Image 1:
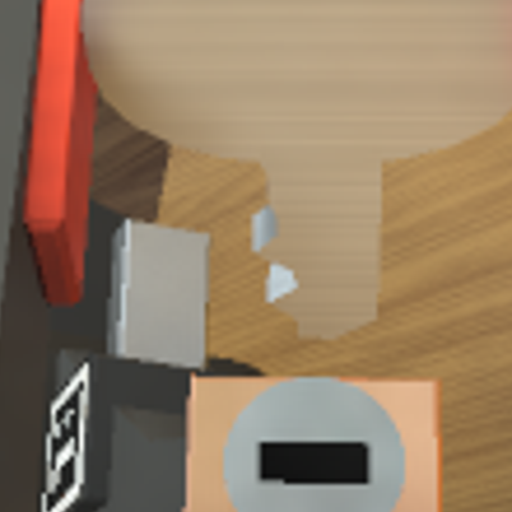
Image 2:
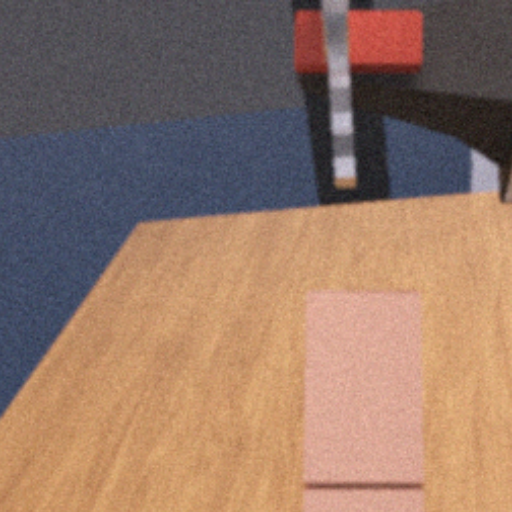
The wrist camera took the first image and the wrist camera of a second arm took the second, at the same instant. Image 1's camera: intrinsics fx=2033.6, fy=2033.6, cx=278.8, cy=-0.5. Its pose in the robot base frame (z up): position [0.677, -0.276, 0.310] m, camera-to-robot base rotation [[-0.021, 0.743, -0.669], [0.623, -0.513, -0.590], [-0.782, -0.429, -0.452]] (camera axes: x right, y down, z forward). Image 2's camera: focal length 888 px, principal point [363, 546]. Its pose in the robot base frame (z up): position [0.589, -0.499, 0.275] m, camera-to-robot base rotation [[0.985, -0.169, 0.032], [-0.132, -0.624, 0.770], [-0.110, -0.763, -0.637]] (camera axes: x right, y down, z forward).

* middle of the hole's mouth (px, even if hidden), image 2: [363, 324]
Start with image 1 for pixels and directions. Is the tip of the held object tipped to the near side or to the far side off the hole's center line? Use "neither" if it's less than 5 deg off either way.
neither
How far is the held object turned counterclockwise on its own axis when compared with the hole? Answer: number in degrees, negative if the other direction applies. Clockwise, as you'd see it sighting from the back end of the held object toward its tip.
0
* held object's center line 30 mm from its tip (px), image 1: [312, 83]
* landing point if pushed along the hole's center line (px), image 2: [344, 324]
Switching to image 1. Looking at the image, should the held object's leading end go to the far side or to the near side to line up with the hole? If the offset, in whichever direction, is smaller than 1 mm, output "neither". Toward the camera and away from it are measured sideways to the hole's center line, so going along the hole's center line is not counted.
near side
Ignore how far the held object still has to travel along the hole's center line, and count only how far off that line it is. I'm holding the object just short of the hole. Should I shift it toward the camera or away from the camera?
I should shift it toward the camera.
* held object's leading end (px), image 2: [345, 182]
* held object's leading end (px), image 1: [316, 320]
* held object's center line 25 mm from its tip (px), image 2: [336, 29]
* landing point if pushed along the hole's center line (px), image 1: [314, 431]
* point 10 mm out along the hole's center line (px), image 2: [363, 258]
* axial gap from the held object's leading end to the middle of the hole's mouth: 21.9 mm
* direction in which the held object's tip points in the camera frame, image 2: [0.06, 0.98, -0.19]
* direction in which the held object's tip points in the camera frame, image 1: [0.02, 0.58, 0.81]
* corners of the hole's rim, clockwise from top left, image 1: [258, 442], [370, 443], [370, 484], [257, 482]
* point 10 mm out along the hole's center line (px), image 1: [315, 417]
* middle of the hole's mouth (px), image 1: [314, 463]
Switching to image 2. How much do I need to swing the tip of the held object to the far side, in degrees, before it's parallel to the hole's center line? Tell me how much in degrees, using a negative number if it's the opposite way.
-1
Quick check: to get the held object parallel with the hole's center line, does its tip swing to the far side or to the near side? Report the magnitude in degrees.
near side, 1 deg
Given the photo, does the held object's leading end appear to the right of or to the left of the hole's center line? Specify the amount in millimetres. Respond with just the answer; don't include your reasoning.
left, 2.6 mm
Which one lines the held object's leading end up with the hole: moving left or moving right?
right
